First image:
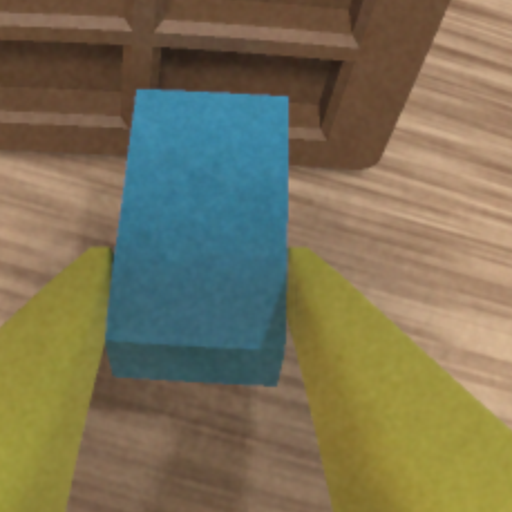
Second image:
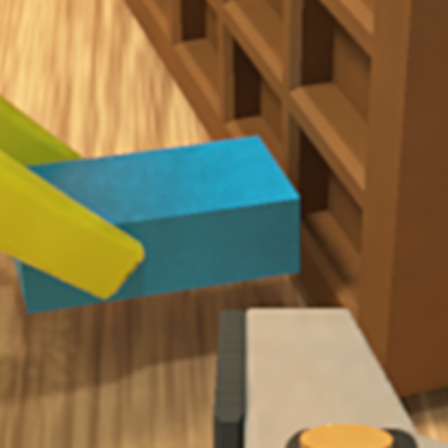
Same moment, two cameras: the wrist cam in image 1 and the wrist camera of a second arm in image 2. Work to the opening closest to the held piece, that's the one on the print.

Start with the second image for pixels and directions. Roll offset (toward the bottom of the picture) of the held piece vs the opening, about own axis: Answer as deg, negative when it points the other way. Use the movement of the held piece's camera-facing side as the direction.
-5

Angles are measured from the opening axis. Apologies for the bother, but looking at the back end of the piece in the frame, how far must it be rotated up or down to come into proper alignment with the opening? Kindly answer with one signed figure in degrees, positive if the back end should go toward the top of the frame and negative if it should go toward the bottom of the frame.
-2°

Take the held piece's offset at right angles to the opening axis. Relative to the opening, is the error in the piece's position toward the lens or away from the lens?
Away from the lens

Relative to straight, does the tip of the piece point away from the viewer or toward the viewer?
toward

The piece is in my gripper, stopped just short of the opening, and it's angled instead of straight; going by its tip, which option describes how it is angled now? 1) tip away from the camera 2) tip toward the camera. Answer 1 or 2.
2
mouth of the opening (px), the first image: [246, 96]
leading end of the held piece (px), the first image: [212, 118]
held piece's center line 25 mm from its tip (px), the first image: [205, 219]
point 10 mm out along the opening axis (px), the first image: [247, 133]
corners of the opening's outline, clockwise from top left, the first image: [161, 53], [344, 66], [320, 135], [155, 124]
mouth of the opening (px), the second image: [321, 215]
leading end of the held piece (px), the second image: [278, 202]
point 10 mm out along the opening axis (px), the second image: [276, 224]
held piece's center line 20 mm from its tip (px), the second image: [185, 215]
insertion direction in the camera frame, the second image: [0.95, -0.19, 0.25]
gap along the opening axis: 6.8 mm
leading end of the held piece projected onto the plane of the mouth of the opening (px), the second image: [309, 196]
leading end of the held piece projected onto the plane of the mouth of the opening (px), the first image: [212, 93]
